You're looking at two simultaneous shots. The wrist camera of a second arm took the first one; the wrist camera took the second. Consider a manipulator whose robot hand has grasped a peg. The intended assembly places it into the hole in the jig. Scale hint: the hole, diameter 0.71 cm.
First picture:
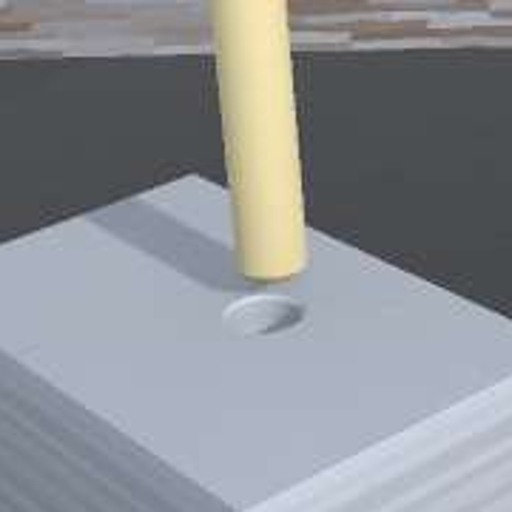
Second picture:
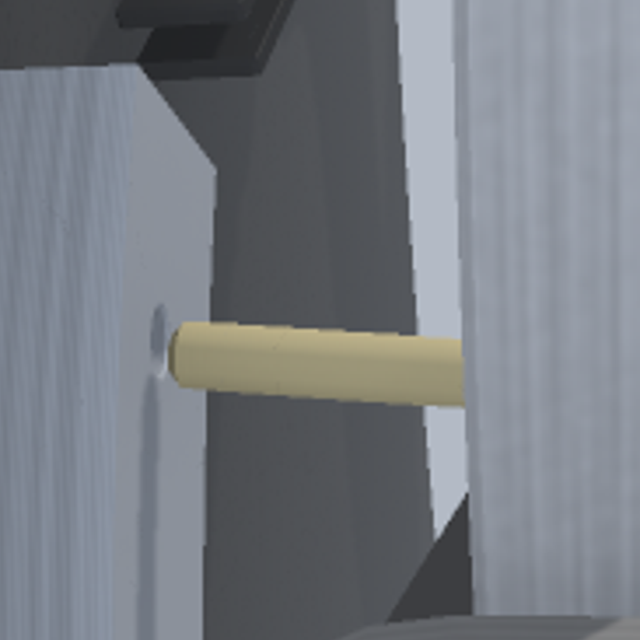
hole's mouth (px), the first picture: (264,313)
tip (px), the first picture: (273,276)
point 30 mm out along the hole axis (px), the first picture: (236,8)
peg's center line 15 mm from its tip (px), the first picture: (259,125)
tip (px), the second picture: (174,354)
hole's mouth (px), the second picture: (160,341)
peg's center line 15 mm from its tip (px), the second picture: (315,363)
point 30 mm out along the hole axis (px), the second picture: (446,338)
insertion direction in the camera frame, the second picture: [-1.00, 0.01, -0.07]
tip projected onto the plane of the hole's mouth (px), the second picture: (153,354)
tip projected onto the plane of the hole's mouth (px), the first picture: (275,297)
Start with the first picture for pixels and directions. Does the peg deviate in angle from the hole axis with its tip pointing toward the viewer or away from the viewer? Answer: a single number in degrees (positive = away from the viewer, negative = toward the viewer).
-5.7
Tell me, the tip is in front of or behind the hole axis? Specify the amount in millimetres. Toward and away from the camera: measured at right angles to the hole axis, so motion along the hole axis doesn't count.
behind, 3.1 mm
